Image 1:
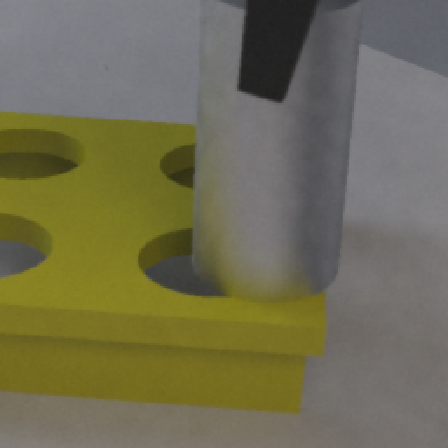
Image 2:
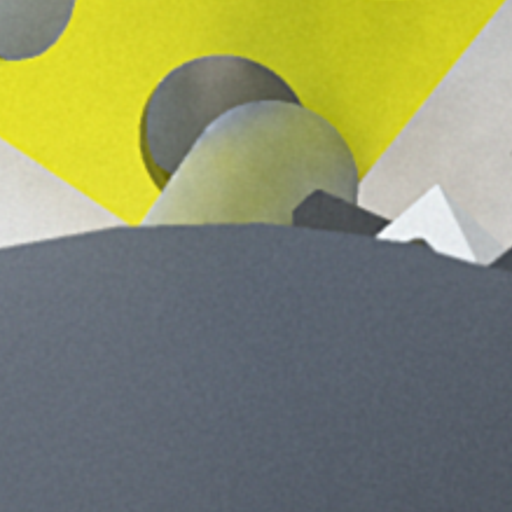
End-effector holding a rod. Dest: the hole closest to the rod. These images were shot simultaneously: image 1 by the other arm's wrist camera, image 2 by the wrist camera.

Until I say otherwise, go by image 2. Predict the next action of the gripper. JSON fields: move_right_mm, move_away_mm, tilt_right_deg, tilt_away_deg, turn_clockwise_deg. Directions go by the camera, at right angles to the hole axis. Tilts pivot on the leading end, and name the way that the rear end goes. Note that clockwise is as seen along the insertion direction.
{"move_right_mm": -10.8, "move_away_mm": -3.9, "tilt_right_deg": 2, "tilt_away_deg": -3, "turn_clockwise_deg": 0}

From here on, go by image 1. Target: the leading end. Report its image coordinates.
(265, 262)

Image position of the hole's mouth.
(211, 260)

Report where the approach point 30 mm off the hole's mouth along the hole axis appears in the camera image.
(218, 130)

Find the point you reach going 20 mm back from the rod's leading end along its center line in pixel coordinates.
(270, 178)

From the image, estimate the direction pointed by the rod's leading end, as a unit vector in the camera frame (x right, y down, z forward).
[-0.04, 0.88, 0.48]

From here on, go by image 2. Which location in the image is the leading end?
(272, 184)

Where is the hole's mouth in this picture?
(224, 141)

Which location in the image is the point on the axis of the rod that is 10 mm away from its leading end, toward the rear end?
(264, 204)

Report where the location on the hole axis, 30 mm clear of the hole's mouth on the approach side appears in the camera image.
(196, 196)

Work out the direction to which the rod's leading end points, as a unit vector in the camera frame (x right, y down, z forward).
[0.15, -0.38, 0.91]

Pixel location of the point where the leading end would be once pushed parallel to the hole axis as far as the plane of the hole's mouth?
(272, 182)

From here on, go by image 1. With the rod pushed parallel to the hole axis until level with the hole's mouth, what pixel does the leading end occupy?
(264, 267)

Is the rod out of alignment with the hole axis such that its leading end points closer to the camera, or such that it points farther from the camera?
farther

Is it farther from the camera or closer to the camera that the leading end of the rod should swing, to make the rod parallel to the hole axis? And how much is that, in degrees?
3° closer
